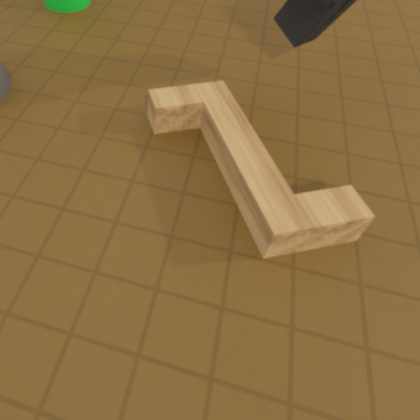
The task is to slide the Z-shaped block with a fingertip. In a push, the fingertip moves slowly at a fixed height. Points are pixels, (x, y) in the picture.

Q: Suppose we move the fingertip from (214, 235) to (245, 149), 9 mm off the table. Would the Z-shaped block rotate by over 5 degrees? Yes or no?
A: Yes
